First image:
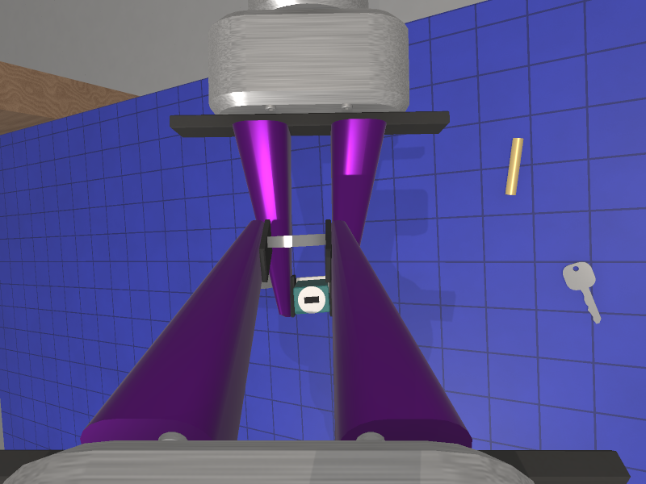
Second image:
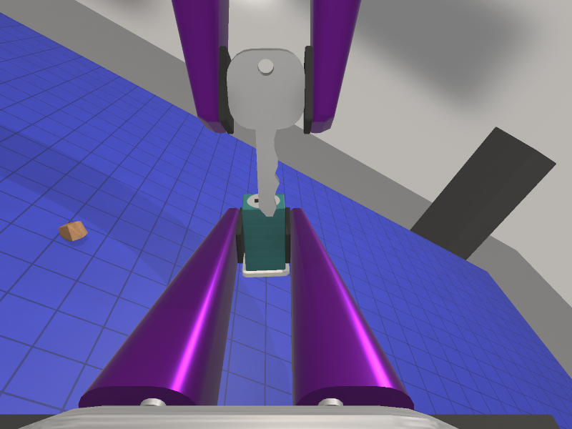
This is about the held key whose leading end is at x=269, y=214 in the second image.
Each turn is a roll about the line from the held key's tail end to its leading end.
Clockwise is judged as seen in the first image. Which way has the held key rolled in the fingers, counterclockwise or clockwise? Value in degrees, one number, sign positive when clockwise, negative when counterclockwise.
-3
